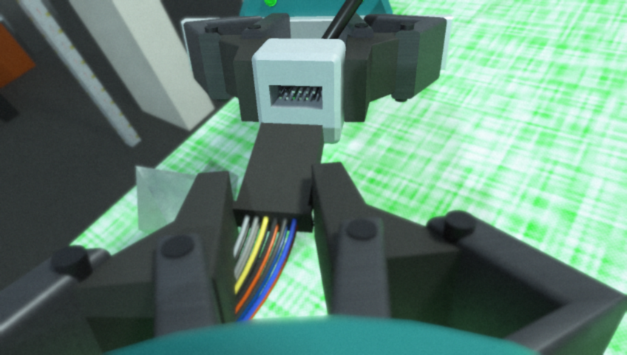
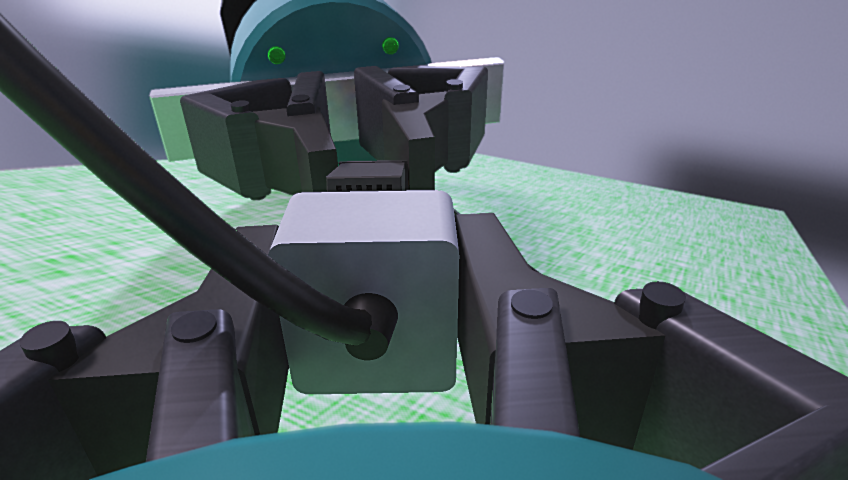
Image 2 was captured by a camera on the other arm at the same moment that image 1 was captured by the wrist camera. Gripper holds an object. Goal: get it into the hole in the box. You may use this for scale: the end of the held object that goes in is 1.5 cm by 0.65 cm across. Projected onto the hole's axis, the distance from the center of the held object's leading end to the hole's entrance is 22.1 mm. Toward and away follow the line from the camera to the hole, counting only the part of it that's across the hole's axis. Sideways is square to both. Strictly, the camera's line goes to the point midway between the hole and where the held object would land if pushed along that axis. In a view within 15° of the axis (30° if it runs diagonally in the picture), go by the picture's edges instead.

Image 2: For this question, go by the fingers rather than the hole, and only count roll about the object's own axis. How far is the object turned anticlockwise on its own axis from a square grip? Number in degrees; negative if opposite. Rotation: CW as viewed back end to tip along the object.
5
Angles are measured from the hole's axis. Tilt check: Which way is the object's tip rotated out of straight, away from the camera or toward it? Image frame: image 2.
The tip is rotated 18° toward the camera.
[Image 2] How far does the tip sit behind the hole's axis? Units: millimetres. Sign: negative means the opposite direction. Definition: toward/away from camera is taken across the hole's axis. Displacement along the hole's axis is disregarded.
0.7
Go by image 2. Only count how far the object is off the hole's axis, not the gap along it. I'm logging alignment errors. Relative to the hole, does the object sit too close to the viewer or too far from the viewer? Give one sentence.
It sits too far from the viewer.
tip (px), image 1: [293, 132]
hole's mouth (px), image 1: [295, 97]
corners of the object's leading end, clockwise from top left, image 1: [261, 121], [322, 124], [324, 143], [265, 140]
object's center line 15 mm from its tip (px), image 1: [281, 180]
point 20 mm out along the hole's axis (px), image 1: [280, 127]
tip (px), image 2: [364, 192]
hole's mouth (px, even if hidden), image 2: [376, 253]
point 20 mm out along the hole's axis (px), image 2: [382, 197]
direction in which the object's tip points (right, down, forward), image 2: [0.01, 0.25, -0.97]
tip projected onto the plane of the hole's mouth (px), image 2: [354, 254]
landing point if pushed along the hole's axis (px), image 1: [308, 97]
